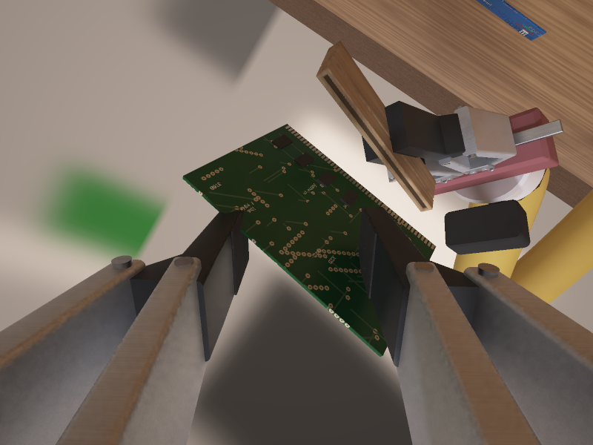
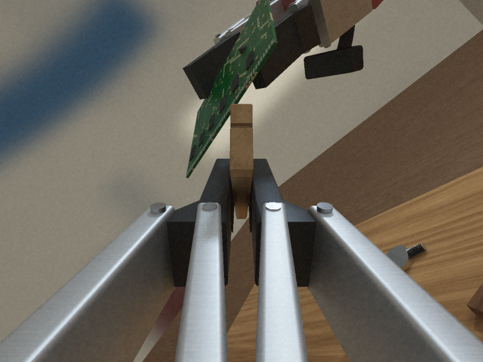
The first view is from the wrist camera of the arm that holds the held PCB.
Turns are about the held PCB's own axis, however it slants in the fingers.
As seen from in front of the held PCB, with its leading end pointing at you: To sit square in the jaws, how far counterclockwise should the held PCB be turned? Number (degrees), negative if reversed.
-26.9
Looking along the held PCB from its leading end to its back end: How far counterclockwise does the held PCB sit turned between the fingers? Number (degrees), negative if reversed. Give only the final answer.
+26.9
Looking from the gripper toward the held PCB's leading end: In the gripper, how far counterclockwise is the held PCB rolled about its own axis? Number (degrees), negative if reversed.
-26.9
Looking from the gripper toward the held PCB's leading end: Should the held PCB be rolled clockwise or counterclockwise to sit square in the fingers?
counterclockwise
